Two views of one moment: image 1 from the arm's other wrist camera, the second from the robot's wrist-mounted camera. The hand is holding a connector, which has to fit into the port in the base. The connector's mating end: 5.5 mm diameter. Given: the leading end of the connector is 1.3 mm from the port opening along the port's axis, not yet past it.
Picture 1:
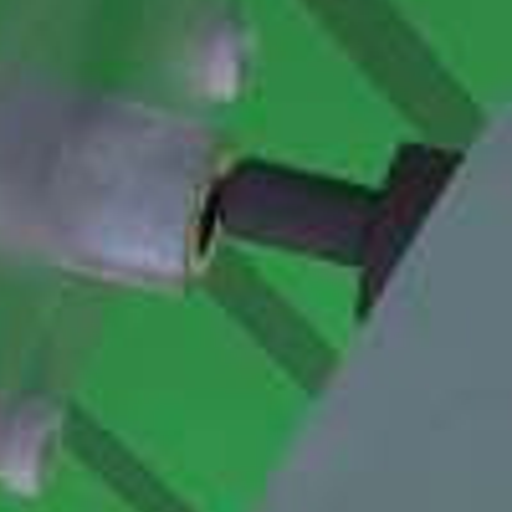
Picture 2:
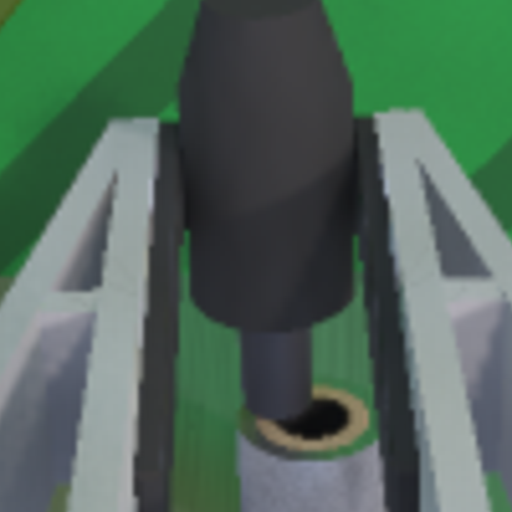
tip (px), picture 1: (227, 192)
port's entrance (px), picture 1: (209, 214)
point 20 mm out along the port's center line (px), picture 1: (492, 286)
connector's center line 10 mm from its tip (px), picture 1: (368, 229)
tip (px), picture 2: (278, 407)
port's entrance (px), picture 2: (312, 417)
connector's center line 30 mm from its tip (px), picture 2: (263, 57)
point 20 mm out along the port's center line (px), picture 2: (308, 192)
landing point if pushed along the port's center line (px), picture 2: (278, 420)
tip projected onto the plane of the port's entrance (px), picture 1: (209, 188)

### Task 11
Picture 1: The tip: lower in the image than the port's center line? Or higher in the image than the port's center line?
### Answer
higher

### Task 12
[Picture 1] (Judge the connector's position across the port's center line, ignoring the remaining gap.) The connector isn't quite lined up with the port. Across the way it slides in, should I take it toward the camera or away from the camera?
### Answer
away

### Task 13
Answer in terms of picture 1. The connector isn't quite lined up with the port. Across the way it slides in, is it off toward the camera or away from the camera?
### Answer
toward
